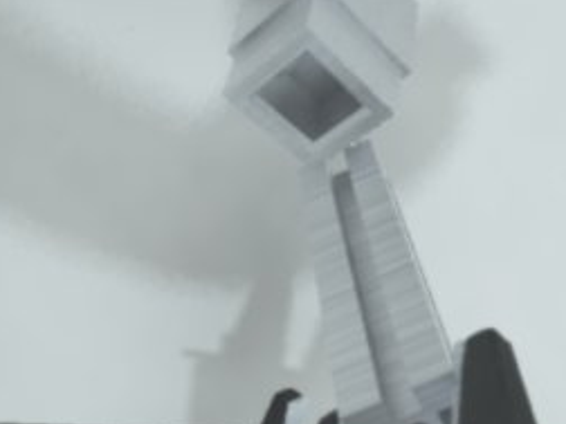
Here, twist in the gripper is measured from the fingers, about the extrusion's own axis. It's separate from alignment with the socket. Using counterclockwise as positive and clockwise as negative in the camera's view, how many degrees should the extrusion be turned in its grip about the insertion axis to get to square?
+21°
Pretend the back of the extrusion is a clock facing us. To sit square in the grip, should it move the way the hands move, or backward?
It should move backward, 21°.
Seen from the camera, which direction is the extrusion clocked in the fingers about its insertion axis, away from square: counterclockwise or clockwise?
clockwise
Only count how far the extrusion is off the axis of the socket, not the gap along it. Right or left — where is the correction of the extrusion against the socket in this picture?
Left
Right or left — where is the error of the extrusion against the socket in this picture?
Right
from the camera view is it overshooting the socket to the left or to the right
to the right
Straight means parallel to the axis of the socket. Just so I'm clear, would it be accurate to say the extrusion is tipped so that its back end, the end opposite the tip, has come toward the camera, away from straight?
Yes
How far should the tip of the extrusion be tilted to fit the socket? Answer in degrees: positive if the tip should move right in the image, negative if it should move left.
+10°
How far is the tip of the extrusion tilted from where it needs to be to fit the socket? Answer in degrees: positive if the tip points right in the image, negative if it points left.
-10°
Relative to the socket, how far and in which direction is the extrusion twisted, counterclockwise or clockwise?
It's twisted 21° clockwise.
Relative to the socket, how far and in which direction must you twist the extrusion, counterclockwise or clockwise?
Twist it 21° counterclockwise.
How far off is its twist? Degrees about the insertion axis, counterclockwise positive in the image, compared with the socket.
-21
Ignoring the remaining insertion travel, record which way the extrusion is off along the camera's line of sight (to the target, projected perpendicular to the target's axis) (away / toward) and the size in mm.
Away, 2 mm
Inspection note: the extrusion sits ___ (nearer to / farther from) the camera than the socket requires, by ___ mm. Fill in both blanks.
Farther from, 2 mm
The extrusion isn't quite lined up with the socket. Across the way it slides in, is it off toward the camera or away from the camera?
away
